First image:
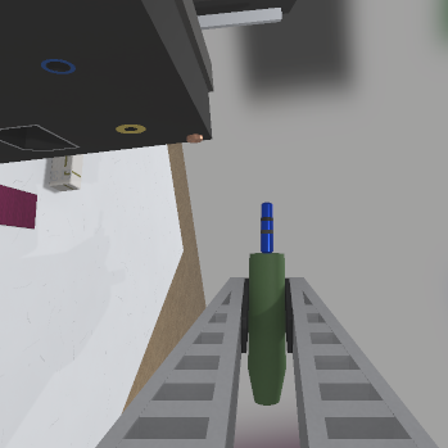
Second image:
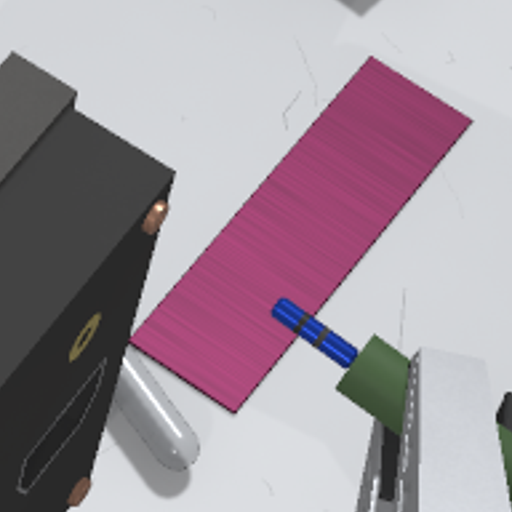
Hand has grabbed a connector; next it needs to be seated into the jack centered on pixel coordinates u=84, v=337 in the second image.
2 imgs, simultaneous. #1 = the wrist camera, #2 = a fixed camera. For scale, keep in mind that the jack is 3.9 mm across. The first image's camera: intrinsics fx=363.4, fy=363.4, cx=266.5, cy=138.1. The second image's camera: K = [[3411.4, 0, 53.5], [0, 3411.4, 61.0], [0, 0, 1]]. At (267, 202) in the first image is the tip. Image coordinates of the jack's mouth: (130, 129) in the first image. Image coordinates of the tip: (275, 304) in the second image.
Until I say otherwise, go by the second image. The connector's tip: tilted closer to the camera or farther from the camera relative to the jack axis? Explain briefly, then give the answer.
If it were straight, the connector would be seen about 81° from end-on
It's seen about 87° from end-on
Its rear end leans 87 - 81 = 6° farther from the camera, so its tip points closer to the camera
Final answer: Closer
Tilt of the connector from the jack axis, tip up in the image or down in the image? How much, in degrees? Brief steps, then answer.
Tip at (275, 304)
30 mm back along its center line: (445, 427)
If it were straight, that would be at (452, 414)
The difference has a component of 13.6 px down in the image
At about 6.99 px/mm, that's 13.6 / 6.99 = 1.9 mm
Its rear end leans asin(1.9 / 30) = 4° that way, so its tip points up in the image
Final answer: 4° up
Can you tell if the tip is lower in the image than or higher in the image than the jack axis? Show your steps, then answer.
Tip at (275, 304), jack at (84, 337)
Gap along the axis ≈ 28.0 mm
Pushed straight in, it lands at (114, 204)
Its miss has a component of 128.7 px up in the image
Scale that way ≈ 6.61 px/mm
Offset = 128.7 / 6.61 = 19.5 mm
Final answer: Higher
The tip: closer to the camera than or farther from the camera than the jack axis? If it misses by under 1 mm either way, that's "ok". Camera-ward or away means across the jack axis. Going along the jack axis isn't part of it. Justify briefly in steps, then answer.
The second image: tip at (275, 304), jack at (84, 337)
The first image: tip at (267, 202), jack at (130, 129)
Let g be the gap along the axis, d the offset away from the second image's camera, and s the offset downward in the second image
s ≈ -19.5 mm
In the second image it looks 20.8 mm out along the axis: 0.98 g + 0.19 d = 20.8
In the first image it looks 36.7 mm across the axis (right is positive): -0.63 d - 0.78 s = 36.7
Solving: g = 27.8 mm, d = -34.1 mm
Final answer: Closer
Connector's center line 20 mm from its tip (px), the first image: (267, 276)
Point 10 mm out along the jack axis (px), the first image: (131, 160)
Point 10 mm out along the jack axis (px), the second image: (137, 371)
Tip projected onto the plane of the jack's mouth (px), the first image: (256, 113)
